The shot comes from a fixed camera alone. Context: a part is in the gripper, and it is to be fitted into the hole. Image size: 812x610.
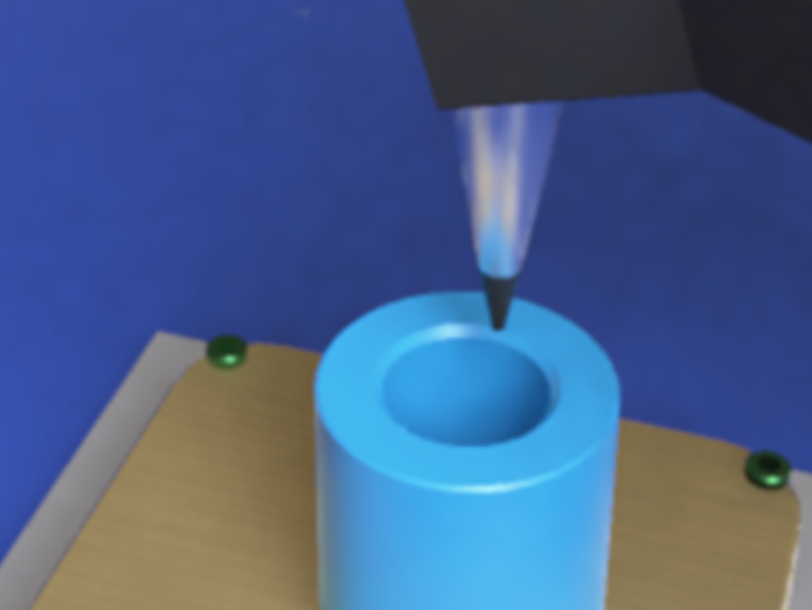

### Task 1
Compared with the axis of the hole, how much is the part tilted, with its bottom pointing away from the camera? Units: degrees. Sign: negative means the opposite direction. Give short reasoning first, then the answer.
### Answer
Bottom at (498, 327)
20 mm back along its center line: (503, 182)
If it were straight, that would be at (503, 182)
The difference has a component of 0.0 px closer to the camera
At about 5.16 px/mm, that's 0.0 / 5.16 = 0.0 mm
Its upper end leans asin(0.0 / 20) = 0° that way
=> 0
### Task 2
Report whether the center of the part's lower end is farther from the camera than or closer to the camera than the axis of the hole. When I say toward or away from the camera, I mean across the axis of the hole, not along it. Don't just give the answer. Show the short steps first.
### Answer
Bottom at (498, 327), hole at (466, 383)
Gap along the axis ≈ 6.0 mm
Pushed straight in, it lands at (496, 367)
Its miss has a component of 16.8 px farther from the camera
Scale that way ≈ 5.6 px/mm
Offset = 16.8 / 5.6 = 3.0 mm
=> Farther
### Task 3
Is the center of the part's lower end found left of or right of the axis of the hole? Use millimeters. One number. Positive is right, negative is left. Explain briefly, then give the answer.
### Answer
Bottom at (498, 327), hole at (466, 383)
Gap along the axis ≈ 6.0 mm
Pushed straight in, it lands at (496, 367)
Its miss has a component of 29.7 px right
Scale that way ≈ 8.68 px/mm
Offset = 29.7 / 8.68 = 3.4 mm
=> +3.4
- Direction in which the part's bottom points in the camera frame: [0.02, 0.86, 0.52]
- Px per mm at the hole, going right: 8.7
